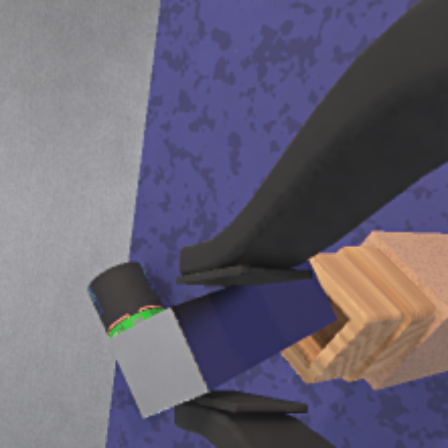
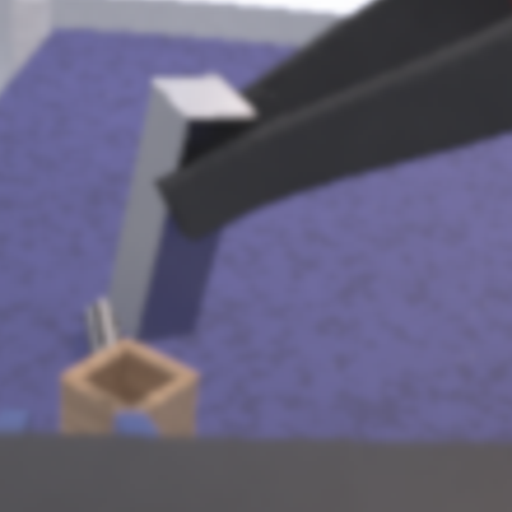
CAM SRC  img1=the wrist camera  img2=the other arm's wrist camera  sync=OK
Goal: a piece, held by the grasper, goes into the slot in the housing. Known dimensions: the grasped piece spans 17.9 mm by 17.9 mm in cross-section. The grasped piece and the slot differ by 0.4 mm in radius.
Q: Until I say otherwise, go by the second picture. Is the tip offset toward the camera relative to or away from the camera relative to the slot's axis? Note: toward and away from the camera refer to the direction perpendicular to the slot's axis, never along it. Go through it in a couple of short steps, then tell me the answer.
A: The second picture: tip at [150, 318], slot at [129, 375]
The first picture: tip at [295, 301], slot at [306, 319]
Let g be the gap along the axis, d the offset away from the second picture's camera, and s the offset to the right in the second picture
s ≈ 5.0 mm
In the second picture it looks 15.4 mm out along the axis: 0.83 g + 0.56 d - 0.01 s = 15.4
In the first picture it looks -5.0 mm across the axis (down is positive): -0.98 d + 0.2 s = -5.0
Solving: g = 14.5 mm, d = 6.1 mm
Final answer: Away
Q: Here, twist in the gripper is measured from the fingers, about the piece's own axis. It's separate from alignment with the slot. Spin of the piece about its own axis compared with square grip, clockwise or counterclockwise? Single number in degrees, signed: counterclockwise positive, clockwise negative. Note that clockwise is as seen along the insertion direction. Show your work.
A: Across its tip, its midline runs from [120, 323] to [179, 314]
Square in the fingers, that would run from [117, 314] to [182, 322]
So it's rolled about 23° counterclockwise
Final answer: 23
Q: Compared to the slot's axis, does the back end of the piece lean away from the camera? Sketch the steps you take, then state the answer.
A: If it were straight, the piece would be seen about 59° from end-on
It's seen about 52° from end-on
Its back end leans 59 - 52 = 7° toward the camera, so its tip points away from the camera
Final answer: No
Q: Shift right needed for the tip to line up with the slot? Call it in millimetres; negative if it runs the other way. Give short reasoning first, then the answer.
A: Tip at [150, 318], slot at [129, 375]
Gap along the axis ≈ 14.5 mm
Pushed straight in, it lands at [148, 363]
Its miss has a component of 18.3 px right
Scale that way ≈ 3.67 px/mm
Offset = 18.3 / 3.67 = 5.0 mm
Final answer: -5.0
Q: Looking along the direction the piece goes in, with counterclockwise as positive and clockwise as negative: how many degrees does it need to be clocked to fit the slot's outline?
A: 23°
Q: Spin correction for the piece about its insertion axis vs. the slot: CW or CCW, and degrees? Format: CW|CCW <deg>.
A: CCW 23
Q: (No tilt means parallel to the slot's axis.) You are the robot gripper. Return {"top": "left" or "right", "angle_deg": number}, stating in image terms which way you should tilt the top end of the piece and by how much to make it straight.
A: {"top": "left", "angle_deg": 9}
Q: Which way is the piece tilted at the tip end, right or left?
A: Left
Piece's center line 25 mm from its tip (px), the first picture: [252, 320]
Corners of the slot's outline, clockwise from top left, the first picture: [305, 272], [348, 320], [307, 365], [268, 318]
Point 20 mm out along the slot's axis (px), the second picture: [131, 312]
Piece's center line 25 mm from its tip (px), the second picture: [168, 243]
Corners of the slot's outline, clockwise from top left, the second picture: [80, 376], [126, 348], [178, 374], [132, 404]
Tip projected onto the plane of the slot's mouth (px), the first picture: [323, 299]
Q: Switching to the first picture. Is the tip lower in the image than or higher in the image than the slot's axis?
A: Higher
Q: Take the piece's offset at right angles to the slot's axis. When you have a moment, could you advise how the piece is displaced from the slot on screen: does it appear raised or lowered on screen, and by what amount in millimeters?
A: Raised, 5.2 mm
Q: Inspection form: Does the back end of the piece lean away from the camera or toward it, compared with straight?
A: The back end leans 8° toward the camera.
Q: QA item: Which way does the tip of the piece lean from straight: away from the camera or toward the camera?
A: The tip leans 8° away from the camera.
